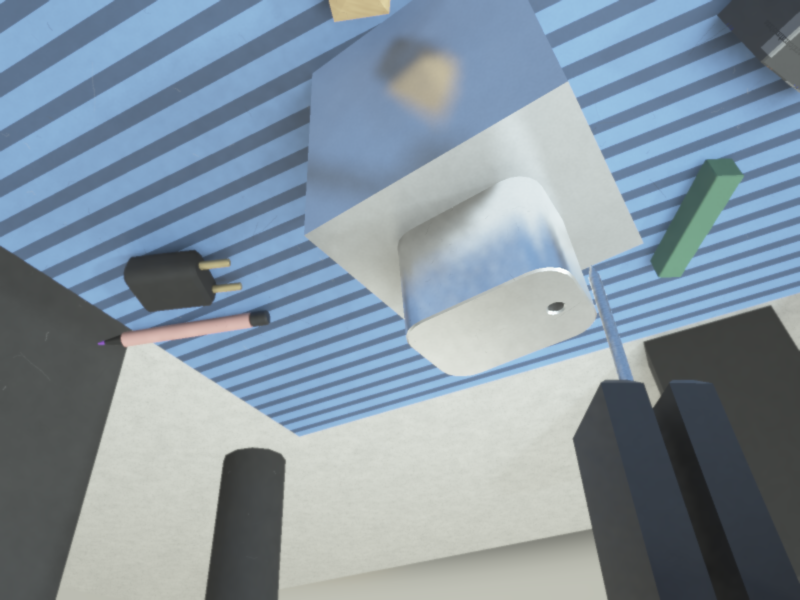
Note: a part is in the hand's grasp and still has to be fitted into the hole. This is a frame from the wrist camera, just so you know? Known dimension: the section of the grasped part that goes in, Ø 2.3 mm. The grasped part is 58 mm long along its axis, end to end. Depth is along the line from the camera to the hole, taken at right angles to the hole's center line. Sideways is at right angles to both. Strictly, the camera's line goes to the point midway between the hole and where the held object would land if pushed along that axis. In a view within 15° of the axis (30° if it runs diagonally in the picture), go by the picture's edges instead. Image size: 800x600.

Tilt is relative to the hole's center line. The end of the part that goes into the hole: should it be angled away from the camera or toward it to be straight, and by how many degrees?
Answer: Toward the camera, 5°
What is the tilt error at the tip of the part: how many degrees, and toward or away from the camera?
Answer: 5° away from the camera
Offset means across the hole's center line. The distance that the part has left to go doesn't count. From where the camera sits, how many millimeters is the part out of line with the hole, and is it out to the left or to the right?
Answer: 10 mm, to the right
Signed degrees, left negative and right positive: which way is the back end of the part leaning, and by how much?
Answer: -3°
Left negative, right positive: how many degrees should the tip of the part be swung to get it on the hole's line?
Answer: -3°
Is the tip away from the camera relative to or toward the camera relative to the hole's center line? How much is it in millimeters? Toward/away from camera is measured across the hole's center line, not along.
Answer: Toward, 25 mm
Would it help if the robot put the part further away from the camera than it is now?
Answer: Yes
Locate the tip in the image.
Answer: (590, 265)
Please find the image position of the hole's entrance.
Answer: (556, 308)
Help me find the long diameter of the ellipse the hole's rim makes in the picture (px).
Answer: 17 px
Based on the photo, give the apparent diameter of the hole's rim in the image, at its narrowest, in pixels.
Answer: 9 px
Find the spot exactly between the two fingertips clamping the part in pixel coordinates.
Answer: (634, 404)
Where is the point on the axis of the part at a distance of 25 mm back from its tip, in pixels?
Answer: (622, 366)
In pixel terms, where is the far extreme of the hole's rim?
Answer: (557, 312)
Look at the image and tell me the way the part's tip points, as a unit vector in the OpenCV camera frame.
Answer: [0.01, -0.75, 0.66]
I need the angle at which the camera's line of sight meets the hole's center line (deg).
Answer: 55°
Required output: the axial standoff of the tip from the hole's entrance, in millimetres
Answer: 10 mm
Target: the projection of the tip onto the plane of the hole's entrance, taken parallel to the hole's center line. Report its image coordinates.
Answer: (577, 232)
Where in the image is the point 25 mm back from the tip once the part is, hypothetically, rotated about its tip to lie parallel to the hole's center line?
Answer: (631, 370)
